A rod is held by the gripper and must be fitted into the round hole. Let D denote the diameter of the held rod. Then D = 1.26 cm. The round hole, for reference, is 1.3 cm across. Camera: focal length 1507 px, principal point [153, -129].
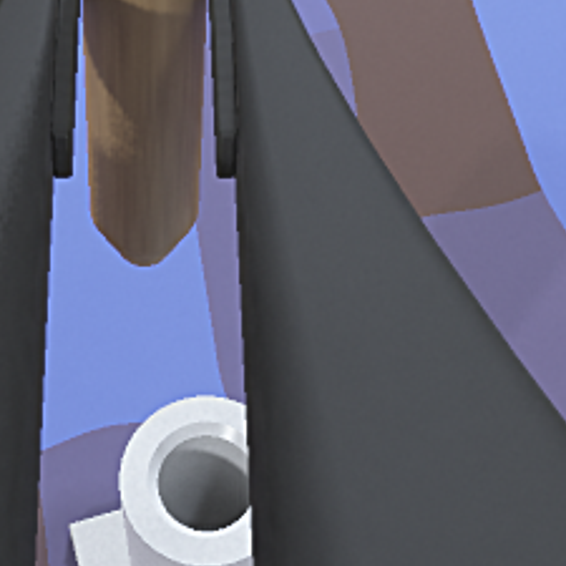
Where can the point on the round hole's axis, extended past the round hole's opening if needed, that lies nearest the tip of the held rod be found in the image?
[198, 316]
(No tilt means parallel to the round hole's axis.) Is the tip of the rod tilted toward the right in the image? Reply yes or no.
no
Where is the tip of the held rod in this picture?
[144, 244]
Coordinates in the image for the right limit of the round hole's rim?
[255, 474]
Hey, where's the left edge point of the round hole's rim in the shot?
[157, 481]
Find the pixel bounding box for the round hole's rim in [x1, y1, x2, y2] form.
[157, 431, 255, 526]
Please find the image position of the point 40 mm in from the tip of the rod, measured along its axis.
[144, 8]
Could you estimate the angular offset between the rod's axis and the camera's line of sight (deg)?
35°
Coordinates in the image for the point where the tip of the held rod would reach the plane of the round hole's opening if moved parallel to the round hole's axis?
[159, 409]
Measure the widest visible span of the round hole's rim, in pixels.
99 px
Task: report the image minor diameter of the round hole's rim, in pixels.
96 px
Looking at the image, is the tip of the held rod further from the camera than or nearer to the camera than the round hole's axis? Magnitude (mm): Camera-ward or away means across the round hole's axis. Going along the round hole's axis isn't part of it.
further, 10 mm
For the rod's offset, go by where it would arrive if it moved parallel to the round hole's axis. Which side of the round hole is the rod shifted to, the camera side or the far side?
The far side, 10 mm.
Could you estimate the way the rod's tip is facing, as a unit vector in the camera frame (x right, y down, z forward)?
[0.00, 0.75, 0.66]
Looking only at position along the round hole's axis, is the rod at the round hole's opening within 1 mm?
no
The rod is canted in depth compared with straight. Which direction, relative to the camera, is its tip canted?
Toward the camera
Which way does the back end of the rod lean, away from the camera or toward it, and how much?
Away from the camera, 2 degrees.
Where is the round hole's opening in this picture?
[206, 477]
